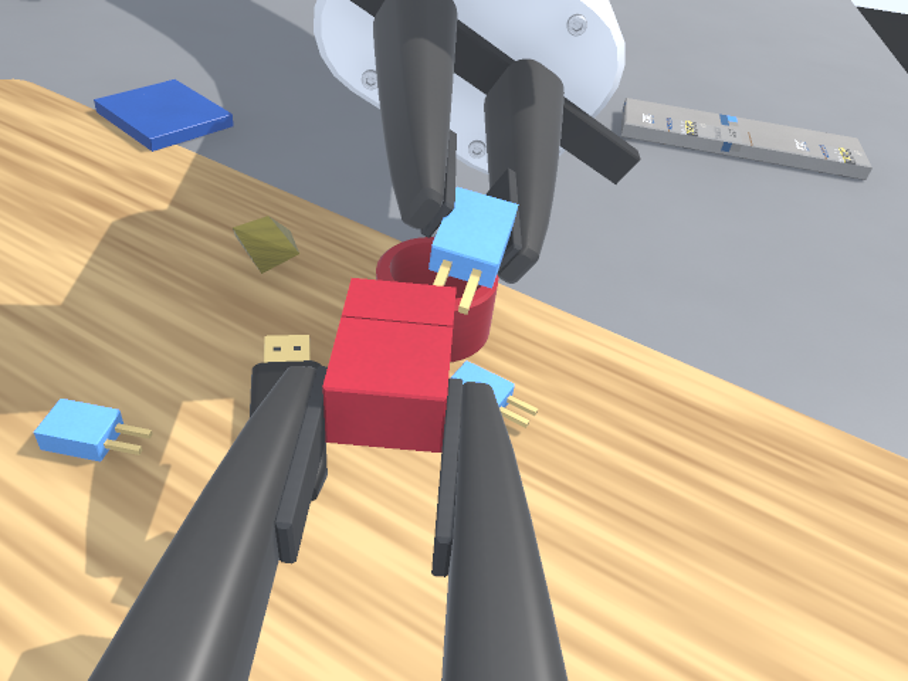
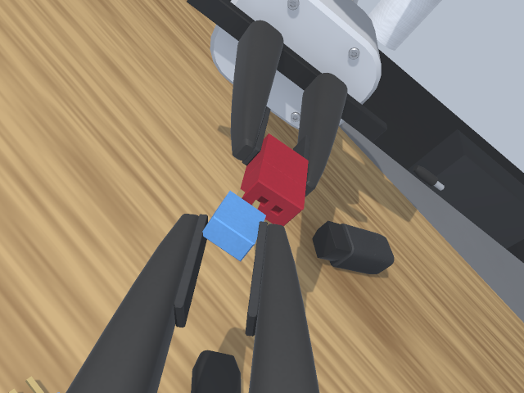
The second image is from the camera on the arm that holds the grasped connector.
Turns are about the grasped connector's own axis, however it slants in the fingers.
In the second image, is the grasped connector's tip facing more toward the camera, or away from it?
away
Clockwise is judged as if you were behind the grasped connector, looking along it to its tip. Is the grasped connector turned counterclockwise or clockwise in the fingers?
clockwise
